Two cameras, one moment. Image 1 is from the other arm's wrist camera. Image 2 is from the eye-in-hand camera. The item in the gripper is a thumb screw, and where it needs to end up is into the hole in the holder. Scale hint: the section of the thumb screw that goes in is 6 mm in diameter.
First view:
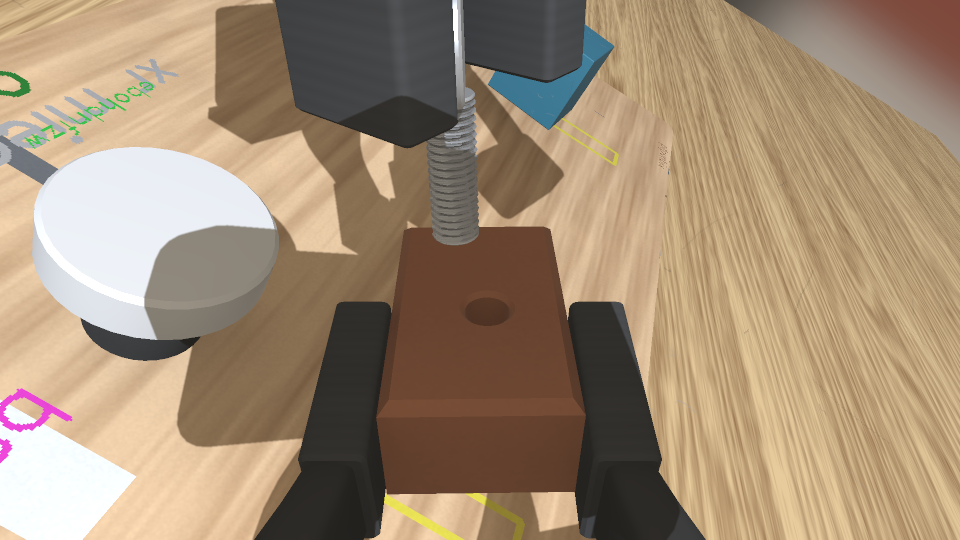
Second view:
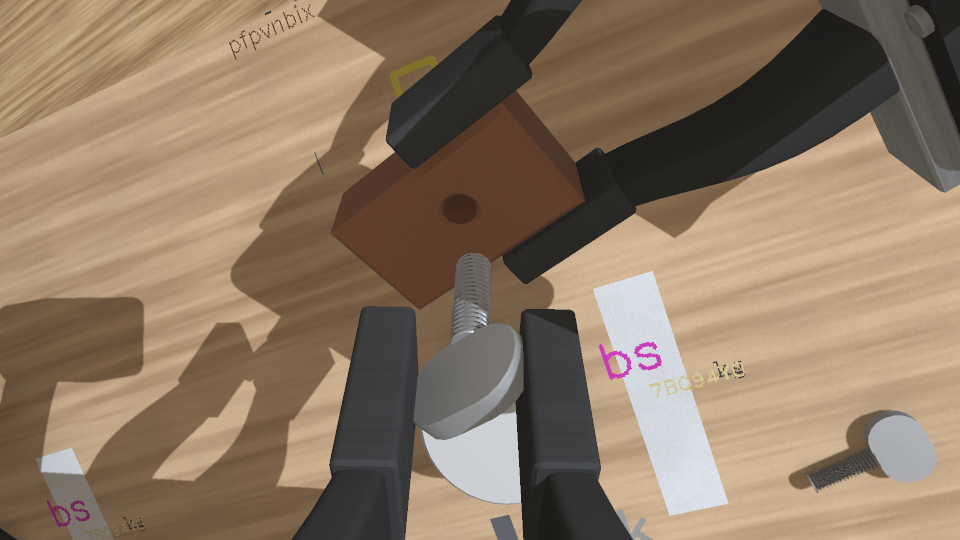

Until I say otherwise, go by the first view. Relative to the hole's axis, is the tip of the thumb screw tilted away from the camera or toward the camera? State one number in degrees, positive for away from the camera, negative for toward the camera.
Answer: -3
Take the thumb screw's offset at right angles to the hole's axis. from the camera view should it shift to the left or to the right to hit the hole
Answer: to the right
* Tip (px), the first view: [456, 234]
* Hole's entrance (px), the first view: [487, 307]
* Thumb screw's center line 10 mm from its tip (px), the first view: [452, 160]
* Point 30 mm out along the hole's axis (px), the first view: [488, 95]
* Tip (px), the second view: [473, 265]
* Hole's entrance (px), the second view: [459, 211]
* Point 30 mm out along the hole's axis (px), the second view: [455, 324]
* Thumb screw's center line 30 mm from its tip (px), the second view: [466, 412]
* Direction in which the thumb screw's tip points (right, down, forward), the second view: [0.03, -0.65, 0.76]
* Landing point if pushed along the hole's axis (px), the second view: [474, 226]
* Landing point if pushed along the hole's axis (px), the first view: [458, 308]
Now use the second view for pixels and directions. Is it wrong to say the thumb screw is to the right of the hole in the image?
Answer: No
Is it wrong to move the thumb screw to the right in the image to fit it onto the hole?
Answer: Yes
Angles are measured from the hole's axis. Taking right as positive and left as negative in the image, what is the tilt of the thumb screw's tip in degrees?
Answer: 2°
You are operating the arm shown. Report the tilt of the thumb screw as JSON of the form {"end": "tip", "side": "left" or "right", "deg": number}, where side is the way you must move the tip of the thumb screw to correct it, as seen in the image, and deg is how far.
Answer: {"end": "tip", "side": "left", "deg": 2}
